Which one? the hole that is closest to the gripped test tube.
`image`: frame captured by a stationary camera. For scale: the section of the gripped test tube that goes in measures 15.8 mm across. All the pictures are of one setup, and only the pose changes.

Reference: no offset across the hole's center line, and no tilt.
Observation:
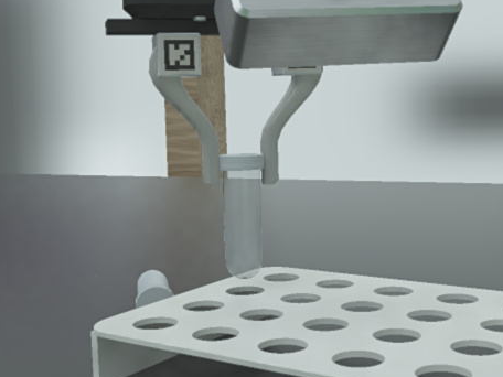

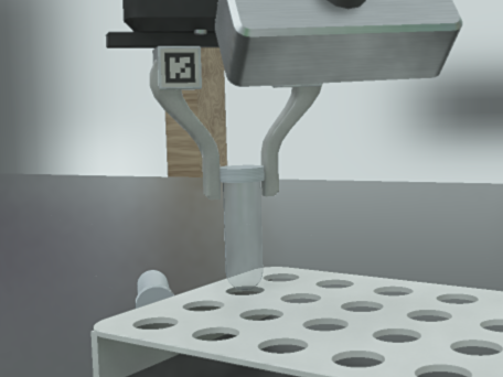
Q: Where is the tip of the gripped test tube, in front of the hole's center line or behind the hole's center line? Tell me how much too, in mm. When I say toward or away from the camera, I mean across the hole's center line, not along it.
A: 0 mm
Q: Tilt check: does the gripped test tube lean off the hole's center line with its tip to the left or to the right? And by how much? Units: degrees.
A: 0°
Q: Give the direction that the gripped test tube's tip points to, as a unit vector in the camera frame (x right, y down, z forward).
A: [0.02, 0.99, 0.11]
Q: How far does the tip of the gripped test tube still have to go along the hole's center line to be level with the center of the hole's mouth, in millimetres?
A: 0 mm

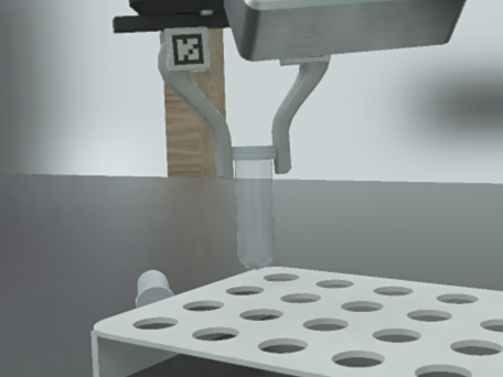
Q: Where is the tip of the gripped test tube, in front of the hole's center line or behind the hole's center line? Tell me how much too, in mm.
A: Behind, 1 mm
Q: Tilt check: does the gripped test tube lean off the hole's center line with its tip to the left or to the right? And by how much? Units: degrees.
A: 0°
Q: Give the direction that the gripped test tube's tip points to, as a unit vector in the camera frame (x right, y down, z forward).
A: [0.03, 1.00, 0.07]
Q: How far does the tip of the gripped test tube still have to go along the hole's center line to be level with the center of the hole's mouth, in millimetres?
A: 9 mm
